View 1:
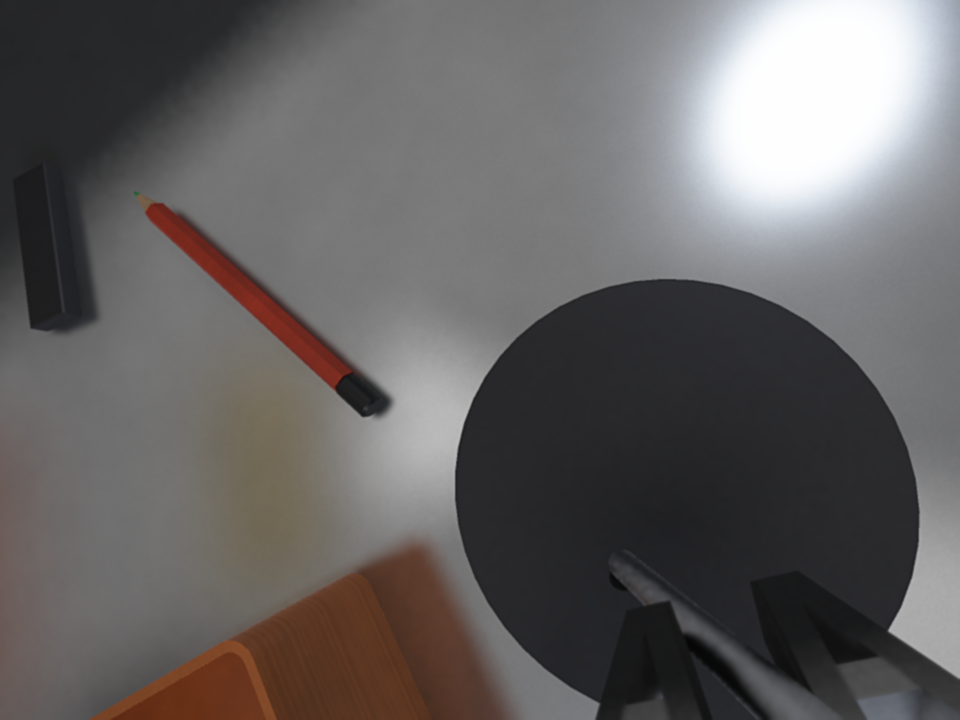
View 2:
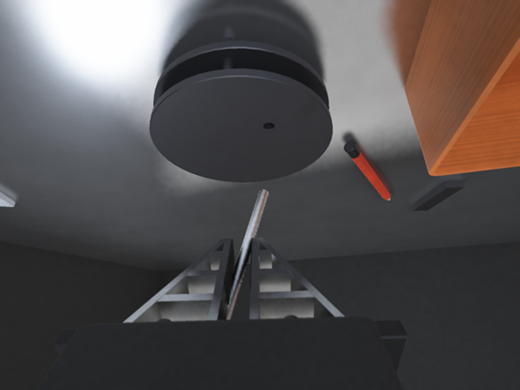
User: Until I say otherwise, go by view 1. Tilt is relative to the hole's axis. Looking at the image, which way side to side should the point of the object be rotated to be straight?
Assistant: Right

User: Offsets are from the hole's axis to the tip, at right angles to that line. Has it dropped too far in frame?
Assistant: No

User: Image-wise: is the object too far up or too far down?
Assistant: Too far up
